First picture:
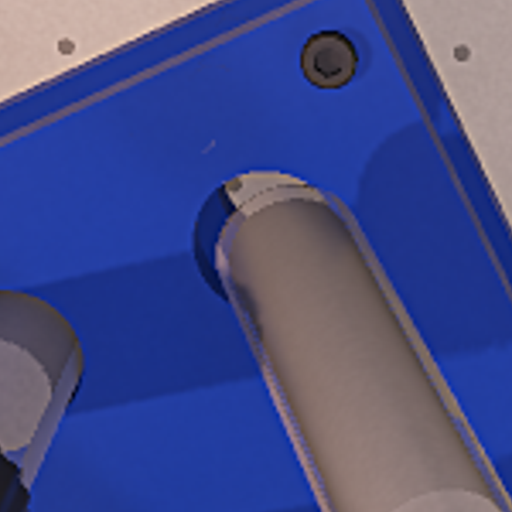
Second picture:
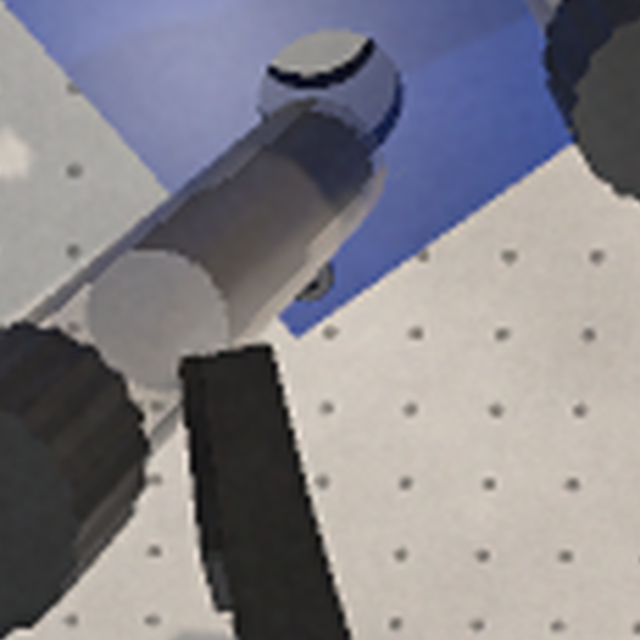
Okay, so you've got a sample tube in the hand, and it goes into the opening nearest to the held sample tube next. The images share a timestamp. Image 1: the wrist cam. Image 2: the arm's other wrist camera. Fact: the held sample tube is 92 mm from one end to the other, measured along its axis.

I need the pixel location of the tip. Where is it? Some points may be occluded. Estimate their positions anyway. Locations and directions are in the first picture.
(286, 246)
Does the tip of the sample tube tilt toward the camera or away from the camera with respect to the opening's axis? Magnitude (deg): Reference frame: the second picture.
12 degrees away
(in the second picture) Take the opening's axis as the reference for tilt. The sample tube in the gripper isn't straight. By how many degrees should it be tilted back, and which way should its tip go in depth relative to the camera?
12°, tip toward the camera
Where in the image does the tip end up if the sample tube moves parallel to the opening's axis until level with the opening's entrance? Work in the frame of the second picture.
(311, 129)
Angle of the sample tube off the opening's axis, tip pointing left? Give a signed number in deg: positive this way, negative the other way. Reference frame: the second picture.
-17
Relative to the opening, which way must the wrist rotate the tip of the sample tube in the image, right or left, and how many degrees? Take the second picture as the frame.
Left, 17 degrees
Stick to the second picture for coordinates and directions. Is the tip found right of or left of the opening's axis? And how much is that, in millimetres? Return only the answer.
2.7 mm left
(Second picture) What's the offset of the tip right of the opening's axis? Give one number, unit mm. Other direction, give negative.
-2.7
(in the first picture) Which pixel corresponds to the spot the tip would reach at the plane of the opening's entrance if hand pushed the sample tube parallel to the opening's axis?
(293, 216)
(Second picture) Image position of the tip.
(318, 164)
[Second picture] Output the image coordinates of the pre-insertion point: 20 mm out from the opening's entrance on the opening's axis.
(349, 173)
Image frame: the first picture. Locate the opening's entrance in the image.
(267, 244)
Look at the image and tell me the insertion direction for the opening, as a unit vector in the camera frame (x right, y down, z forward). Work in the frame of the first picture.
[-0.03, -0.39, 0.92]
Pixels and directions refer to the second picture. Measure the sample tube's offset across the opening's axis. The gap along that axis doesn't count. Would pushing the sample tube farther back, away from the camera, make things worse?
Yes
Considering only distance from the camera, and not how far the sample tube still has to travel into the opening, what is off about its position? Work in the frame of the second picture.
It is too far from the camera
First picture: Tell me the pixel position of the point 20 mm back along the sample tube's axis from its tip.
(339, 352)
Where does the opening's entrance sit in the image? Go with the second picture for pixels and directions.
(330, 98)
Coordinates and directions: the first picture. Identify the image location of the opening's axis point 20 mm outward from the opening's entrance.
(249, 310)
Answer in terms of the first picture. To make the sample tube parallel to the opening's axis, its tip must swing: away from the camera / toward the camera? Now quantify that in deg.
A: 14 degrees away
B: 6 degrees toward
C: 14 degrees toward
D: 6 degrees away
D
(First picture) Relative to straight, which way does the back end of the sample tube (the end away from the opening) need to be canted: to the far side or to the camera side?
Camera side
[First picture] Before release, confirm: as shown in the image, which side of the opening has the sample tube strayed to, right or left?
Right
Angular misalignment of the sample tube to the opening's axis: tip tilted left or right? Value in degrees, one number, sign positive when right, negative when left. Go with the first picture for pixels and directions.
-20
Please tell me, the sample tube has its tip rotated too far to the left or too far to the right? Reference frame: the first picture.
Too far to the left.
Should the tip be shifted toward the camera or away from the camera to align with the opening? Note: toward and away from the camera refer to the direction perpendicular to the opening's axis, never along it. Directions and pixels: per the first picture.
Away
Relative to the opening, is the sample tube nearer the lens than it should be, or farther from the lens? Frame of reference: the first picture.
Nearer
